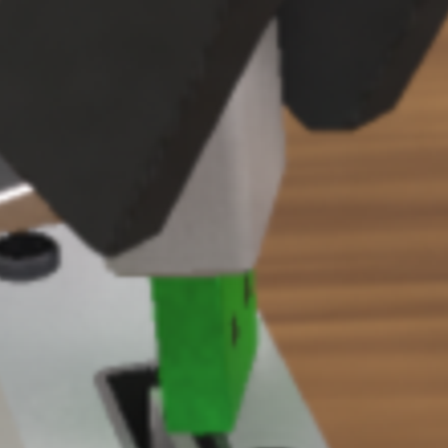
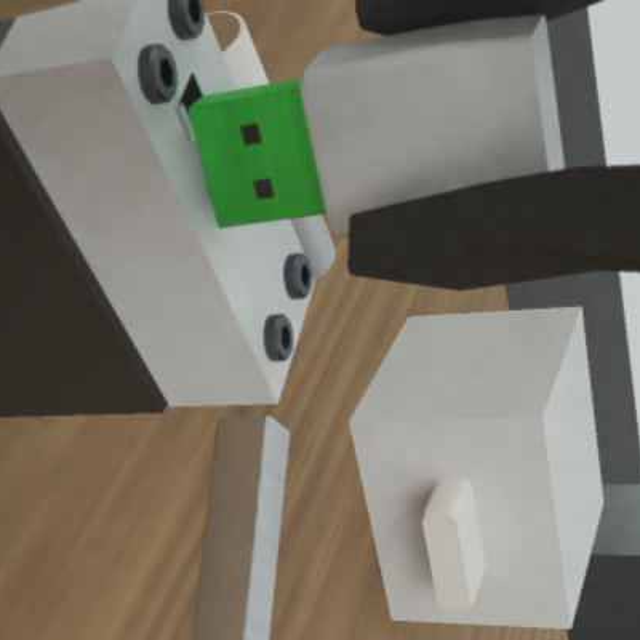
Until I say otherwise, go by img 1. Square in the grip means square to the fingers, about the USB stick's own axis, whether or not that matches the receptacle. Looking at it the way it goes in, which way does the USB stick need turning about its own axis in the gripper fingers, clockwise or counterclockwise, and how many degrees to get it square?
32° clockwise
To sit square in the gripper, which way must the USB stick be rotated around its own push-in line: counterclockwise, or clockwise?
It must be rotated clockwise, by 32 degrees.
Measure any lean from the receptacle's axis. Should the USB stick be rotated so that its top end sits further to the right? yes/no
yes
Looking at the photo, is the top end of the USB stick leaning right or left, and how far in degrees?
Left, 3°
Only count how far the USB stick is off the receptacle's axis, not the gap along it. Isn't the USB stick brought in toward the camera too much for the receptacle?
No
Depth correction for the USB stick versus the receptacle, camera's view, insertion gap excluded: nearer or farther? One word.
nearer
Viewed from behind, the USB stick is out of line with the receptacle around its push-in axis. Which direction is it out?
Clockwise
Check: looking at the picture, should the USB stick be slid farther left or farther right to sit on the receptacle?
Farther left
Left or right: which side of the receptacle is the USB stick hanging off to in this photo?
right
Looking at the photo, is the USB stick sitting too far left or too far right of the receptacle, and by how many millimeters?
Too far right, 3 mm
